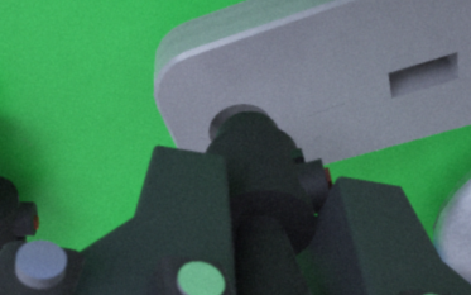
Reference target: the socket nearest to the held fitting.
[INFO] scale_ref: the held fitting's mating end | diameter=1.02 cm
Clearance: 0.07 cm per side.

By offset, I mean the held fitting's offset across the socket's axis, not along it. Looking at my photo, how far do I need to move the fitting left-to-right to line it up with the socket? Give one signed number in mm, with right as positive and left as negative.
-1.0 mm
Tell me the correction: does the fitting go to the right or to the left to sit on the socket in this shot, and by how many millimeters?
To the left, 1.0 millimeters
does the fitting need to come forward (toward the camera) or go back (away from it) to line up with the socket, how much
back, 7.4 mm
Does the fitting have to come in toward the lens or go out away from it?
out
